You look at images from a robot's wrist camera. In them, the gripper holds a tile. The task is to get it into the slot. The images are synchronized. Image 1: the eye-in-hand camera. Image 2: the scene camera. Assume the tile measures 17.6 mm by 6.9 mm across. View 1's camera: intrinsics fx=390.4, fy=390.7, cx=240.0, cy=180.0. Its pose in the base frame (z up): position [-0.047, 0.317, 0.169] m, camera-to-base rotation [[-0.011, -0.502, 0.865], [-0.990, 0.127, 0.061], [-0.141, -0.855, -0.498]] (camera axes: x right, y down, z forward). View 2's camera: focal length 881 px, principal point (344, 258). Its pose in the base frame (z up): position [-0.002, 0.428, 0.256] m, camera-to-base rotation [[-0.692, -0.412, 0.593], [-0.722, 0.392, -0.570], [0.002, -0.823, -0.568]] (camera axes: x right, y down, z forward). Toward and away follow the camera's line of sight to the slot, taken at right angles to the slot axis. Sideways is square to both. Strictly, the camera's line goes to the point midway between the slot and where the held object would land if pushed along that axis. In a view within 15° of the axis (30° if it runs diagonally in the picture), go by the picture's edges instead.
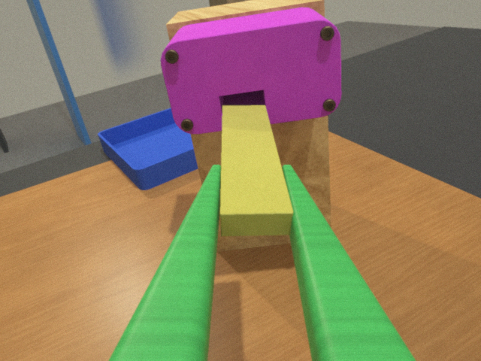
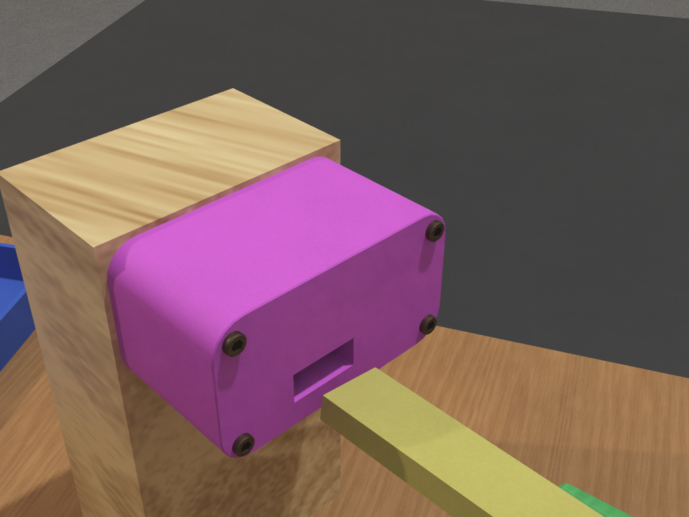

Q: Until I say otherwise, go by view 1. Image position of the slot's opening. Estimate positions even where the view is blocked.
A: (242, 102)
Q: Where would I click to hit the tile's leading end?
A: (243, 113)
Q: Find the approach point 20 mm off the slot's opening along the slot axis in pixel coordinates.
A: (243, 119)
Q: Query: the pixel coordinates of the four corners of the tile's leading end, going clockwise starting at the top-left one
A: (222, 105), (265, 105), (264, 120), (222, 121)
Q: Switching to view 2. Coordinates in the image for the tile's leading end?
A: (347, 392)
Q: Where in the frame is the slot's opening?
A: (324, 369)
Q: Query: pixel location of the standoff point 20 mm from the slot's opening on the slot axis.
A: (384, 413)
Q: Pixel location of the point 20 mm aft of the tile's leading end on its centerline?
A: (411, 436)
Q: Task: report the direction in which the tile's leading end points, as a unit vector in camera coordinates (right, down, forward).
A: [-0.71, -0.40, 0.58]
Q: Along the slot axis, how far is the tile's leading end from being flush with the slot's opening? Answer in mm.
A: 7.9 mm
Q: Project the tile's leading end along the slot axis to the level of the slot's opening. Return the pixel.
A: (324, 375)
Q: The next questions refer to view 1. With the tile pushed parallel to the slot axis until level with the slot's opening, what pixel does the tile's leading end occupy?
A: (243, 106)
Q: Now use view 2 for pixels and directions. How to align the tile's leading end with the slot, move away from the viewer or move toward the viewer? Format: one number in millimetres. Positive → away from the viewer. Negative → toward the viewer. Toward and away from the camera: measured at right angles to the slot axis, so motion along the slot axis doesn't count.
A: -1.6
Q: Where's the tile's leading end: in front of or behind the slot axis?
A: behind
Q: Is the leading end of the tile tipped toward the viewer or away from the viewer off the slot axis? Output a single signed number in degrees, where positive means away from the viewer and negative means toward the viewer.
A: -1
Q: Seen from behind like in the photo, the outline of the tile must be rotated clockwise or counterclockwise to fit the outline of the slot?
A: counterclockwise
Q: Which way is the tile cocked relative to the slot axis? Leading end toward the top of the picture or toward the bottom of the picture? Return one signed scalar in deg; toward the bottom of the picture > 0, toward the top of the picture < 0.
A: 1
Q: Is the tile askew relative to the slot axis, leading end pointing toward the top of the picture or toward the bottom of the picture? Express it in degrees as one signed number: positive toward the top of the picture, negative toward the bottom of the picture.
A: -1
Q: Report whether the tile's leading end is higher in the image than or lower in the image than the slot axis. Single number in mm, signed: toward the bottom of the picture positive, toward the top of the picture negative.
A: 1.1
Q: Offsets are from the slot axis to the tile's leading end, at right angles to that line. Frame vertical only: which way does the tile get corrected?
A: Toward the top
